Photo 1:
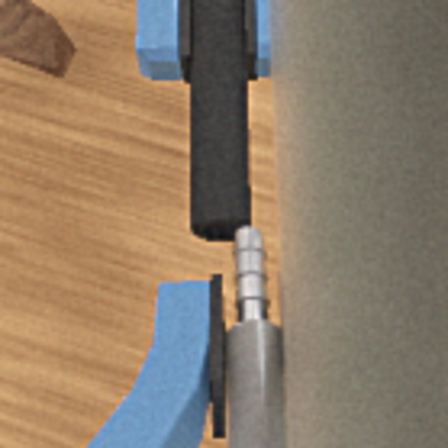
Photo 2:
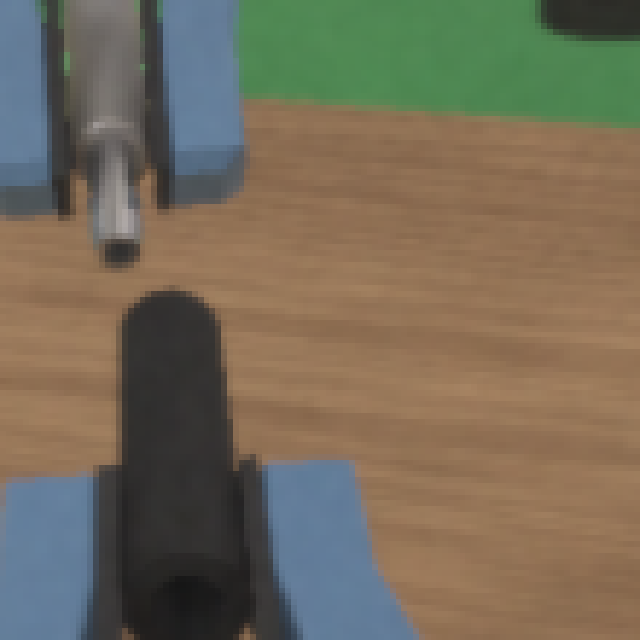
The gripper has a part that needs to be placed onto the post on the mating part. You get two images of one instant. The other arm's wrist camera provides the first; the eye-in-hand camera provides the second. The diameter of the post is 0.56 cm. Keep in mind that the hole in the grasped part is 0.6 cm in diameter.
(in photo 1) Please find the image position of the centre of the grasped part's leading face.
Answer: [221, 230]
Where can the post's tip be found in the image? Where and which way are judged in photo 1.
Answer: [248, 234]
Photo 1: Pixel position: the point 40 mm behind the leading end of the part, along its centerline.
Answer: [218, 31]
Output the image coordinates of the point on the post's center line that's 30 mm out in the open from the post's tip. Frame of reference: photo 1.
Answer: [241, 94]
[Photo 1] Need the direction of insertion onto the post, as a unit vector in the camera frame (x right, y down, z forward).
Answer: [0.04, 0.78, -0.63]
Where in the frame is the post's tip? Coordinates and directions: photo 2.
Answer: [117, 252]
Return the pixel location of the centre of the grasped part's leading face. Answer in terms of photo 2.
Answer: [169, 334]
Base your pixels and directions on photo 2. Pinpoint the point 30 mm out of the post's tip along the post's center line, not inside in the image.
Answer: [131, 443]
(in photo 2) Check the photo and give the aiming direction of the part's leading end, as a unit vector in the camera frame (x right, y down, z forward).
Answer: [-0.03, -0.41, 0.91]
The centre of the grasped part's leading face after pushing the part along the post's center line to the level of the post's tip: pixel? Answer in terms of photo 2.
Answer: [166, 301]
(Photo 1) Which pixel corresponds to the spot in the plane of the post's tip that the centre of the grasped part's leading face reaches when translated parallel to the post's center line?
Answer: [222, 258]
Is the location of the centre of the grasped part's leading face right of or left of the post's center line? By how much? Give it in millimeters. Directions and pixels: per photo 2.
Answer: right, 4.5 mm
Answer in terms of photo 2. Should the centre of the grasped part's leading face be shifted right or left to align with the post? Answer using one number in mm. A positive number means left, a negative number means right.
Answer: +4.5
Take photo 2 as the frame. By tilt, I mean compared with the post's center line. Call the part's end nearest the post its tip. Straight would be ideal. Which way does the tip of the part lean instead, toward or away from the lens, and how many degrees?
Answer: Away from the lens, 11°
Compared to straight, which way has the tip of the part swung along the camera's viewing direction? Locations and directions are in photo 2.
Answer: Away from the camera
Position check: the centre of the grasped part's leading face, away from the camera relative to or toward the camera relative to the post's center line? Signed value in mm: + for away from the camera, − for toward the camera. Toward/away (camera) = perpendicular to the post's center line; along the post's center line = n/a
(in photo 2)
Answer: +6.6
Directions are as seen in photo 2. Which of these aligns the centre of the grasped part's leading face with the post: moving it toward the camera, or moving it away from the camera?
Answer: toward
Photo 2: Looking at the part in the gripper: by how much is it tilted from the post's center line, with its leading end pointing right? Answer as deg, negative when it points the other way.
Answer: +1
